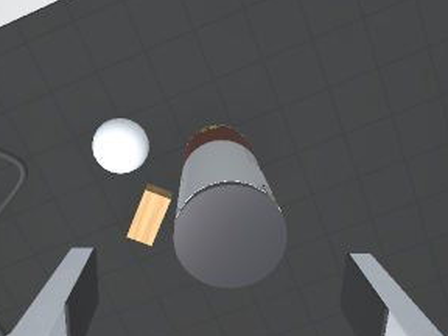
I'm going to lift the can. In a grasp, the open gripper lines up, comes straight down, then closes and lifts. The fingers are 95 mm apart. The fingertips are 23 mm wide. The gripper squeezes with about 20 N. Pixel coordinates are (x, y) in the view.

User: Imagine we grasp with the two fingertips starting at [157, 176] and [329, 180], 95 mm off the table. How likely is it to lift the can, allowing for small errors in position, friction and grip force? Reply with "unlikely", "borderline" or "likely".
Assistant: borderline
